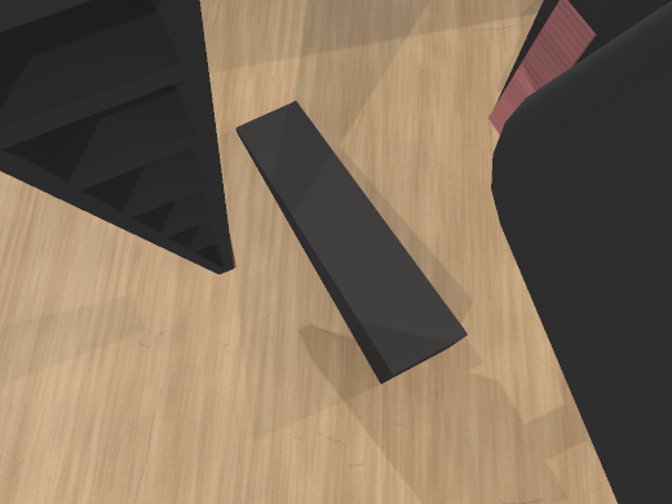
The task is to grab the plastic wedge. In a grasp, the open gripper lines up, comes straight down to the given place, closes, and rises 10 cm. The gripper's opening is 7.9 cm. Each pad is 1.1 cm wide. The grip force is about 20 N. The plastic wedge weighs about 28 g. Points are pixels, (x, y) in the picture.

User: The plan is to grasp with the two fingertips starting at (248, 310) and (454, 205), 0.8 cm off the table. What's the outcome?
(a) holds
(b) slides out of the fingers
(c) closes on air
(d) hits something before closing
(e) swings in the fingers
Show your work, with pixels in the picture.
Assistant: Way in: clear.
The fingers overlap it by 0.7 cm from their tips.
Width at the pads: 2.4 cm
Once gripped, the pads press on it head-on.
Weight: about 28 g
Center of mass: (355, 256), 0.1 cm horizontally from the middle of where it's gripped
The pads can hold that.
Answer: a
